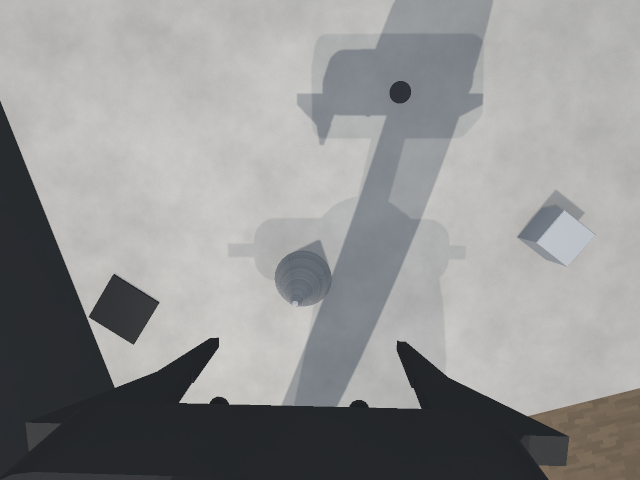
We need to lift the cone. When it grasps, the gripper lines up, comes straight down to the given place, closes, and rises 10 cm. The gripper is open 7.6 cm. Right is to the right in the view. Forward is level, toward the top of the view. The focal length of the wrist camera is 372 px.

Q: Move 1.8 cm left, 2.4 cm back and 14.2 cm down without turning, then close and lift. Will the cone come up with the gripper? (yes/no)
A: yes

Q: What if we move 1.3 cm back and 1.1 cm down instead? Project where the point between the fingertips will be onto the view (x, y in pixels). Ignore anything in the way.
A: [308, 361]

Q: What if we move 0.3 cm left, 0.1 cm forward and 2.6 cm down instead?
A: [304, 320]
